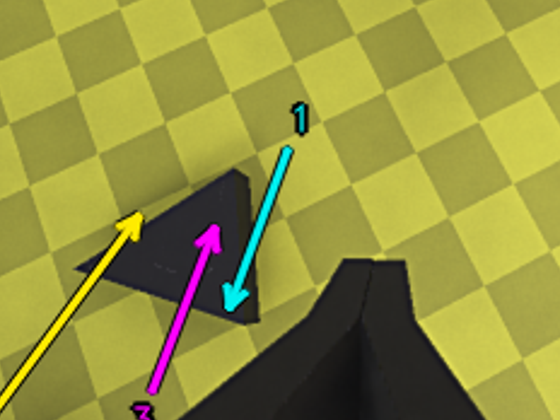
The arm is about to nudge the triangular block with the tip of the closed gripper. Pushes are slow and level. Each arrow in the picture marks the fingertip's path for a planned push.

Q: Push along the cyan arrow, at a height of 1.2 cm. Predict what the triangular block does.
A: It slides, and turns clockwise by about 15° (seen from above).

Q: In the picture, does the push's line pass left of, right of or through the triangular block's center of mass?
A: Right of it

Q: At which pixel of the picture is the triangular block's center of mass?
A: (194, 253)

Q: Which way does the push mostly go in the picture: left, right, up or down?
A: down

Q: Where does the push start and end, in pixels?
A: From (287, 150) to (229, 307)
